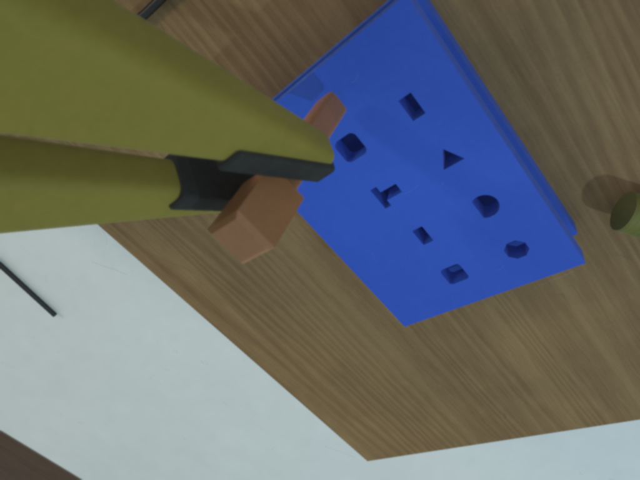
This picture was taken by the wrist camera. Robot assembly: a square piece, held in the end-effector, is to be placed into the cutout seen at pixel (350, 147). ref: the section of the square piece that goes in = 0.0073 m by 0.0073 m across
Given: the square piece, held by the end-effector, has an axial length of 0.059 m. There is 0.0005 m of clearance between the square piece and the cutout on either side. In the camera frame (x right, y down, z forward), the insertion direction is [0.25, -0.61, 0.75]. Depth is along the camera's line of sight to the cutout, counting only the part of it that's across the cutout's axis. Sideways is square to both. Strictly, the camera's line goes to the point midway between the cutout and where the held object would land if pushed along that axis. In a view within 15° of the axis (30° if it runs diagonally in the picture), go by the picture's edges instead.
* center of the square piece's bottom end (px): (331, 106)
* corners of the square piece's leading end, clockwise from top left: (313, 103), (332, 89), (348, 110), (330, 123)
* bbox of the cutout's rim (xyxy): [332, 130, 368, 164]
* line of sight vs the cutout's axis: 30 degrees
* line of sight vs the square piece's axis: 31 degrees
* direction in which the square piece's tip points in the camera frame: [0.32, -0.64, 0.70]
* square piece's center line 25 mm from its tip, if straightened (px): (306, 148)
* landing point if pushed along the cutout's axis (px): (336, 97)
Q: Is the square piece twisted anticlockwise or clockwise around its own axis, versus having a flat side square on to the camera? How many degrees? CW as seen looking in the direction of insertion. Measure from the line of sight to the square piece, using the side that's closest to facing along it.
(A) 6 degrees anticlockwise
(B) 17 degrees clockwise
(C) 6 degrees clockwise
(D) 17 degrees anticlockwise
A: B
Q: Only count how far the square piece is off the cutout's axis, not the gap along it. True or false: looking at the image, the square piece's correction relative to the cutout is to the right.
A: True
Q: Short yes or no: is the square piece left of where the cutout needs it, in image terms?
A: Yes
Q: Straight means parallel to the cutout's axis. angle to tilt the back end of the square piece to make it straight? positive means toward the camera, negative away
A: +4°
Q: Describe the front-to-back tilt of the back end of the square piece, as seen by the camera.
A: Leaning away from the camera
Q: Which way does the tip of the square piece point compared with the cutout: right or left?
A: Right
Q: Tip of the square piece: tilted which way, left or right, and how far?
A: 3° to the right
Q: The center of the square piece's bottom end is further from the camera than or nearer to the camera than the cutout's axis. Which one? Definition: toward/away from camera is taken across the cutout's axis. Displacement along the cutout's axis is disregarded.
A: nearer
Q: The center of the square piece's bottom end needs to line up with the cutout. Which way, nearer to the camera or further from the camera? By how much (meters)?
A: 0.013 m further
